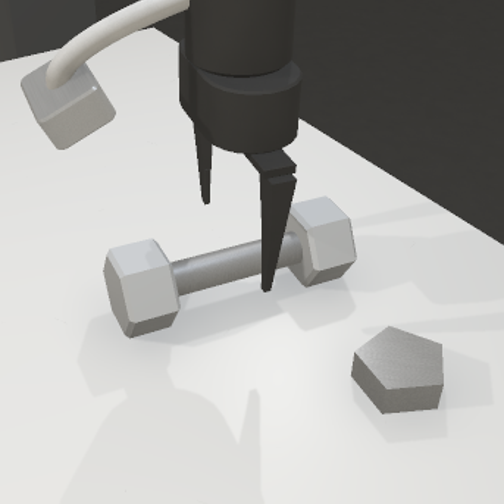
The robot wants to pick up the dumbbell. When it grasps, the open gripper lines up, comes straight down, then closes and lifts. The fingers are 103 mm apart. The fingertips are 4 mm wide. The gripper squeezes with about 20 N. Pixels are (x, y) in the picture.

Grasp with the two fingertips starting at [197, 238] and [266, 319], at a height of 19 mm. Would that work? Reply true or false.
true
